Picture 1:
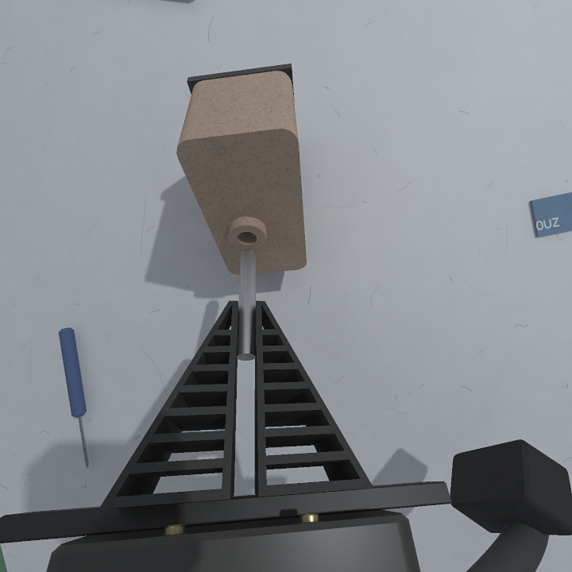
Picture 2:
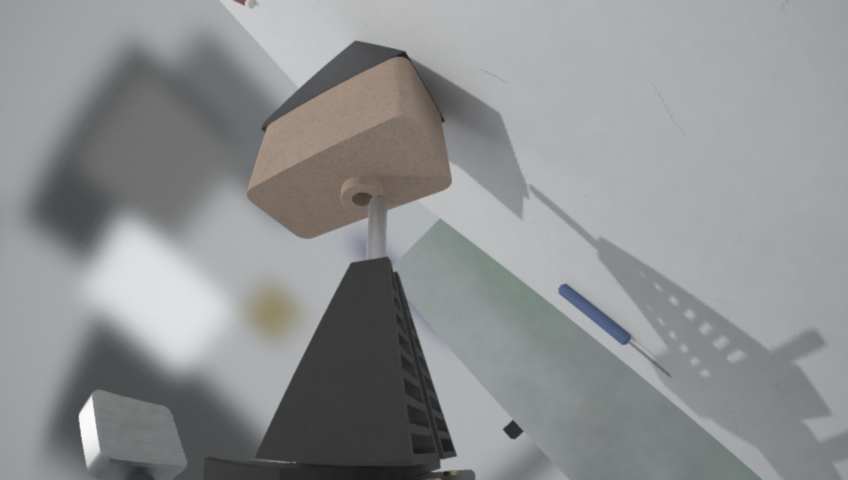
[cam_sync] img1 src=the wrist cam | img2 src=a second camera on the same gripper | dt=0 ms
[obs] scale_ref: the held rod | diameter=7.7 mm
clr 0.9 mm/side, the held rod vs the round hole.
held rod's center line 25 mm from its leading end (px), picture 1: (247, 290)
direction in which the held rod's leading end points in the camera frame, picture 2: [-0.03, -0.84, 0.54]
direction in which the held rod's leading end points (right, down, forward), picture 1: [-0.06, -0.82, 0.58]
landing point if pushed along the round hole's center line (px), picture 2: (378, 195)
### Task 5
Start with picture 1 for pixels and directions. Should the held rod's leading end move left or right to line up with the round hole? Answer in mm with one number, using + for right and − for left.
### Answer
-1
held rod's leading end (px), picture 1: (248, 250)
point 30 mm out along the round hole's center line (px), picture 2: (361, 259)
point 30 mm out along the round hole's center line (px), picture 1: (245, 289)
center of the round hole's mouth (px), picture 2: (362, 199)
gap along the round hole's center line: 1 mm
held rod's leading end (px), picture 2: (378, 197)
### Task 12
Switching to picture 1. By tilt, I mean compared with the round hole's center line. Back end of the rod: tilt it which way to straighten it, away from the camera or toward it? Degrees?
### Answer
Away from the camera, 2°
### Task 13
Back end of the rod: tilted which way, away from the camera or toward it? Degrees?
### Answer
Toward the camera, 2°
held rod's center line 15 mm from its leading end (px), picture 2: (377, 225)
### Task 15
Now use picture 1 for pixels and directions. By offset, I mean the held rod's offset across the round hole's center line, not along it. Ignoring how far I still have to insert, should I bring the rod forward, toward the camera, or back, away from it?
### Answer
I should bring it forward.
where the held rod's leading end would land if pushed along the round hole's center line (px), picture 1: (248, 248)
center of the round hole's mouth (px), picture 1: (247, 238)
